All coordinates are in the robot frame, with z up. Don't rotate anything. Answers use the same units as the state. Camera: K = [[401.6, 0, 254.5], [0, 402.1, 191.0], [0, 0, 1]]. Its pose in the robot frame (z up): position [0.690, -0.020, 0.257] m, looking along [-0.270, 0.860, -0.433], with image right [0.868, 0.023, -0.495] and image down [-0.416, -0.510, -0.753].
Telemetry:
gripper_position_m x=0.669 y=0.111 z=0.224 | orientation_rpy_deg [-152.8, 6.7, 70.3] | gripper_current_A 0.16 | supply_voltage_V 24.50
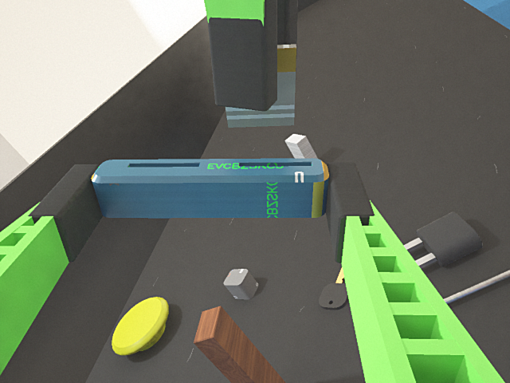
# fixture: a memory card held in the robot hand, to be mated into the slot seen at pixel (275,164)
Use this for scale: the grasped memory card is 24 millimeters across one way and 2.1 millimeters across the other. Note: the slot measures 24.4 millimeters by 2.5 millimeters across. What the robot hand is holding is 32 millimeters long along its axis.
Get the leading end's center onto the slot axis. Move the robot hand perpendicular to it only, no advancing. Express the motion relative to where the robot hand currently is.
x=0.004 y=-0.019 z=-0.003
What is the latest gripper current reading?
0.16 A
